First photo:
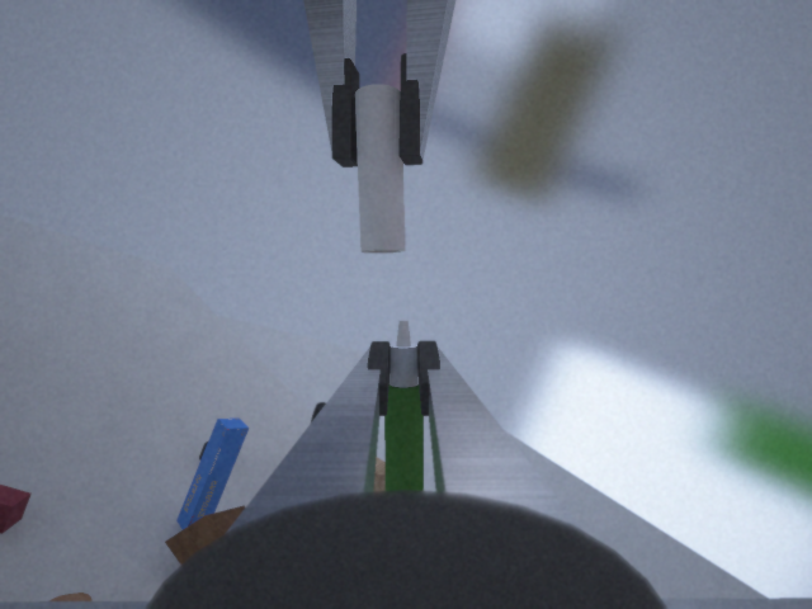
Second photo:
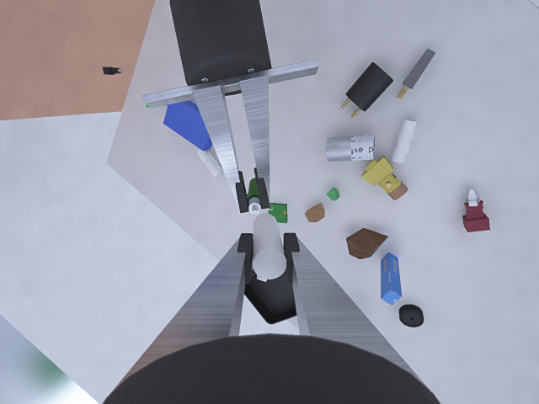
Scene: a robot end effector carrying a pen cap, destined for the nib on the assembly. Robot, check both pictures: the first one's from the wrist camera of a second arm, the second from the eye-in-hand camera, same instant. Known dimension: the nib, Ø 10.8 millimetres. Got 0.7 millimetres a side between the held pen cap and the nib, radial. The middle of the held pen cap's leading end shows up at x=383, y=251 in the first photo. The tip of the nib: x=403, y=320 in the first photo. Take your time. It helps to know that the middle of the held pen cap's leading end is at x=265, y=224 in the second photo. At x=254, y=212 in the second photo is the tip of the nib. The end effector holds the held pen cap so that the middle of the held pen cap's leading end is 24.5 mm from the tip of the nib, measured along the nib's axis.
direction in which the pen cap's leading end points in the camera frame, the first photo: [0.03, 1.00, 0.09]
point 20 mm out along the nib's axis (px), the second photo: x=254, y=221
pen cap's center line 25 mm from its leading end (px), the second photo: x=267, y=240
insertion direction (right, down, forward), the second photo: [-0.03, -0.31, 0.95]
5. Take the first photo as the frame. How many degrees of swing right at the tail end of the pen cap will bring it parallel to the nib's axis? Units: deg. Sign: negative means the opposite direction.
1.3
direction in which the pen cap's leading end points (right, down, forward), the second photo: [-0.05, -0.30, 0.95]
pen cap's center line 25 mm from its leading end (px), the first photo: x=380, y=180
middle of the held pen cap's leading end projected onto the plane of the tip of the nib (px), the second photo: x=264, y=212
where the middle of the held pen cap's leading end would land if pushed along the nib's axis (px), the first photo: x=384, y=320
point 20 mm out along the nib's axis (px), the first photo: x=403, y=264
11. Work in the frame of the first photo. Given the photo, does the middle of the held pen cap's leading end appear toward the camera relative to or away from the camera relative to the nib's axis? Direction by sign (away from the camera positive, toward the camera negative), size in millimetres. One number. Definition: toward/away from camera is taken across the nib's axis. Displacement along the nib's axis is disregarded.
2.1
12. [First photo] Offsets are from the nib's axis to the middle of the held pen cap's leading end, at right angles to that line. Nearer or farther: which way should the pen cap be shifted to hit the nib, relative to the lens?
Nearer
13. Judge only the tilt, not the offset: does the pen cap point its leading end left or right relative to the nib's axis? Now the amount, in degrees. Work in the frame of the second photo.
1.2° left
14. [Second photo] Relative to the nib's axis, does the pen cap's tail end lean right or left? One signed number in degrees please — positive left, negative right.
-1.2
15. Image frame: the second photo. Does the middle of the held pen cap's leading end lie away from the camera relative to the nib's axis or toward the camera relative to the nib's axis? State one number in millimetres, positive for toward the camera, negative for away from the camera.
-0.5
